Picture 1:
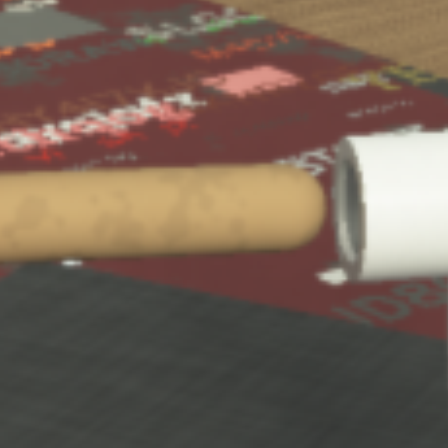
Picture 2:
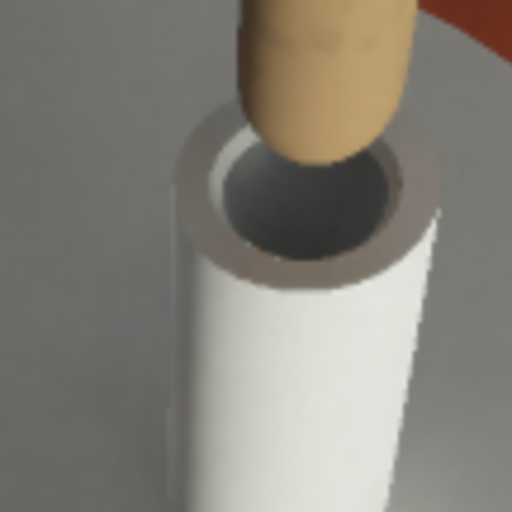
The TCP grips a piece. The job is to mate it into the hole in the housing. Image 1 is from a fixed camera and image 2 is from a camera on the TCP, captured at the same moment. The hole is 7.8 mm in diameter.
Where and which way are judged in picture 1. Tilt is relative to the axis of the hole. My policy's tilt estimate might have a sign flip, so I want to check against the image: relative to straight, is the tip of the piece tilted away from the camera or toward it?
The tip is tilted toward the camera.

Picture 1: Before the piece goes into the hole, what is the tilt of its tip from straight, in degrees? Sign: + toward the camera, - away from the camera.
+2°

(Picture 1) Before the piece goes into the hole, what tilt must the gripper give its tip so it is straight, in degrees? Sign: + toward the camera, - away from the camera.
-2°
